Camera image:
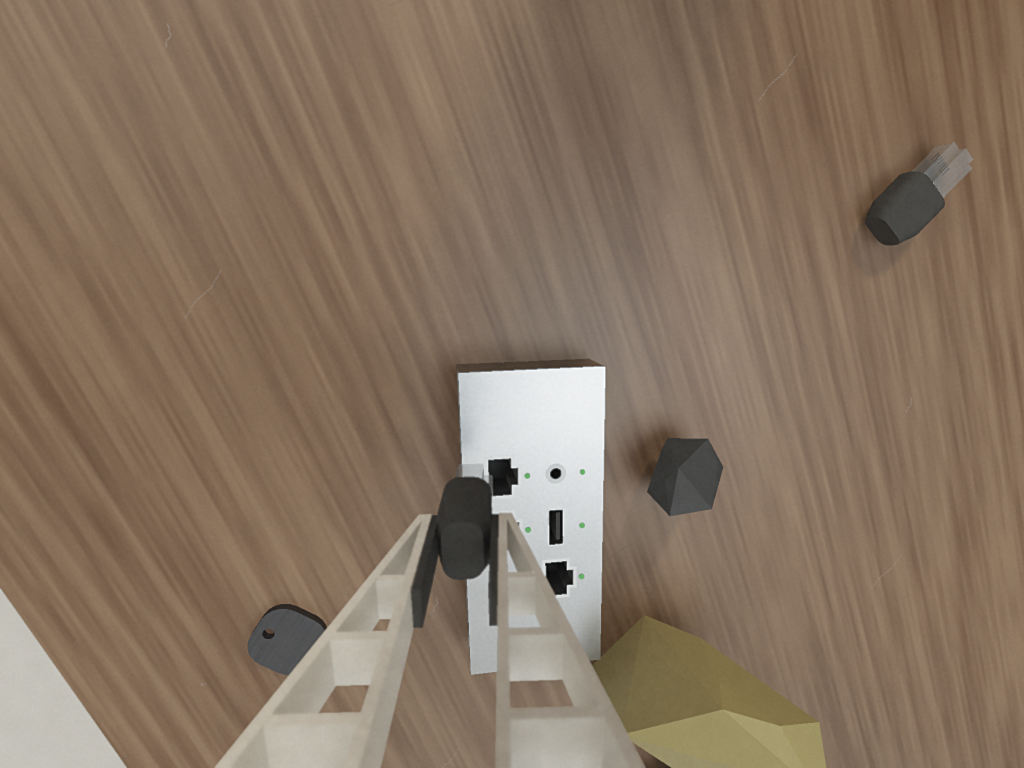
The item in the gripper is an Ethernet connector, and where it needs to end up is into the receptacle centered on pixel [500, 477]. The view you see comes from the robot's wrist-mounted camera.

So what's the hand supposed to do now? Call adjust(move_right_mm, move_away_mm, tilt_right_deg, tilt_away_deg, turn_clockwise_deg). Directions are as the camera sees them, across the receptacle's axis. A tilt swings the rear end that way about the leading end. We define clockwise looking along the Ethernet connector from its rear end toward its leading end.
adjust(8.3, 9.6, 7, 0, 0)
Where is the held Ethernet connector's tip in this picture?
(471, 483)
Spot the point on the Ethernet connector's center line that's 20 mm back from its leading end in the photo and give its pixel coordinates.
(466, 519)
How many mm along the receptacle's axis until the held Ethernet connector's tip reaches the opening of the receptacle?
22.6 mm
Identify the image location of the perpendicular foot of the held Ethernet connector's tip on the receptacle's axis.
(509, 507)
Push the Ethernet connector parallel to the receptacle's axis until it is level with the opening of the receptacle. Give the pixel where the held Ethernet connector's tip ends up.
(467, 456)
